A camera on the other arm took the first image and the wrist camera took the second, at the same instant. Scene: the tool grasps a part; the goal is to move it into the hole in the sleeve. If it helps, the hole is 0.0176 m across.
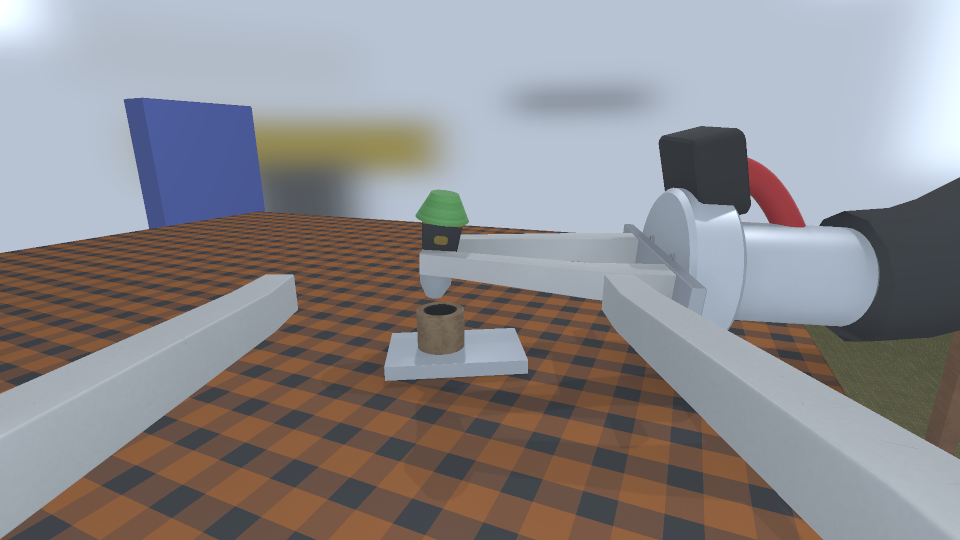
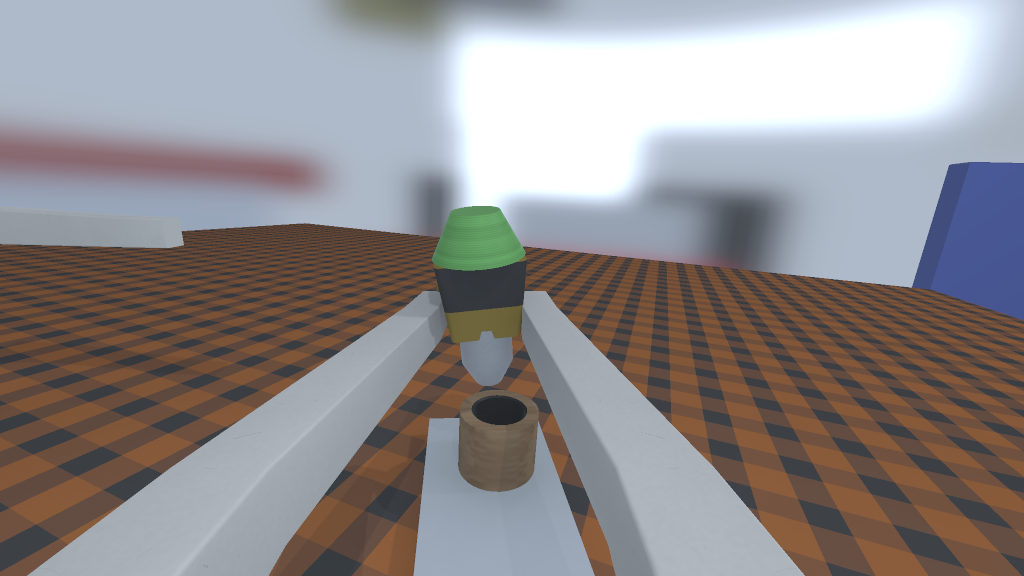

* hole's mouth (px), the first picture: [440, 309]
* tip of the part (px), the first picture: [434, 294]
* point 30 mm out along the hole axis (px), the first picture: [438, 258]
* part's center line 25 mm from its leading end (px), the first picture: [438, 252]
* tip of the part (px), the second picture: [489, 377]
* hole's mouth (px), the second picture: [499, 409]
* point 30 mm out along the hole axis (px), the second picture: [504, 325]
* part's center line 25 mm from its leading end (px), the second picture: [483, 311]
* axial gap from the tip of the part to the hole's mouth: 10.1 mm
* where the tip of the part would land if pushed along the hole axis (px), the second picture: [487, 404]
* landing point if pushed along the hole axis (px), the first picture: [434, 312]
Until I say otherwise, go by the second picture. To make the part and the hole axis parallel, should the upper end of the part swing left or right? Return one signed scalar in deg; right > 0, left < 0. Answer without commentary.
6
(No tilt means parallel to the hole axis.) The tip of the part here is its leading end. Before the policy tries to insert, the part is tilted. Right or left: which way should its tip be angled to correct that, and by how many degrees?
Left, 6 degrees
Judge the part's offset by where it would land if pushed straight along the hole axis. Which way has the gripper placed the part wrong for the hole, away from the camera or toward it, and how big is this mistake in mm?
Away from the camera, 2.6 mm.
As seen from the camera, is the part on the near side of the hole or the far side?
far
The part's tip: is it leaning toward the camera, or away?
away
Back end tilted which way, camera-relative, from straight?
Toward the camera.
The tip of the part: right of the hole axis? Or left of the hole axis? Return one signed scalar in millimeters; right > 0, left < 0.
-4.1
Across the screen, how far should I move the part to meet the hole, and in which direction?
4.1 mm to the right
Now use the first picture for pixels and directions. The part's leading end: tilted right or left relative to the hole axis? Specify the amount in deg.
left, 8°
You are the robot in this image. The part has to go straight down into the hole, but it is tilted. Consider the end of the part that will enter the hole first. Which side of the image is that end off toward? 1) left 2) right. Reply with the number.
1
